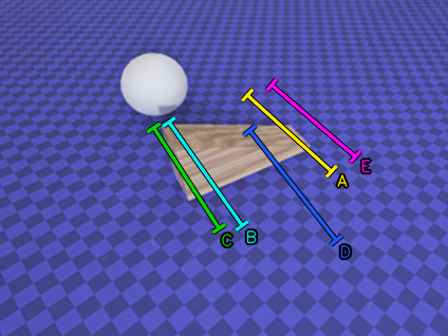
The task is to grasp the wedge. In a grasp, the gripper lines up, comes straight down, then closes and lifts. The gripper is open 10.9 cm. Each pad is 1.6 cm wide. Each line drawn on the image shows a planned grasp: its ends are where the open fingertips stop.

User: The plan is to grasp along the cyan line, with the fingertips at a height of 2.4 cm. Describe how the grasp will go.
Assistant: It's held firmly, and lifts cleanly.
